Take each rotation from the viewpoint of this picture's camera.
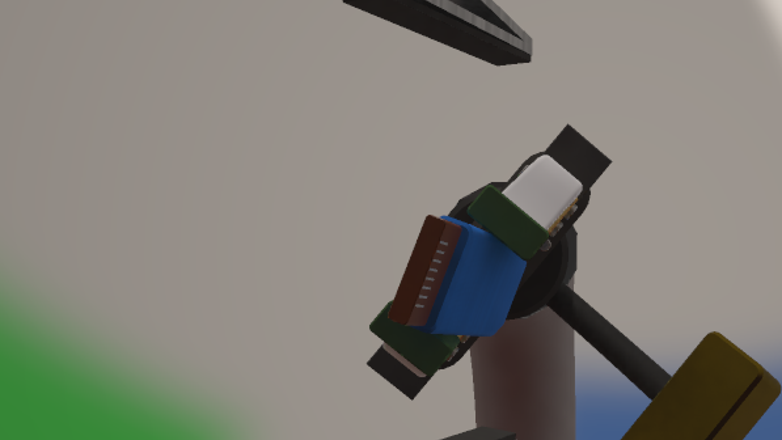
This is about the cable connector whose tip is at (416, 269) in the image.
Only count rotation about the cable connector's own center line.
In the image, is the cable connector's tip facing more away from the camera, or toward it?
toward
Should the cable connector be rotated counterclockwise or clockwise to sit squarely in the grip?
clockwise
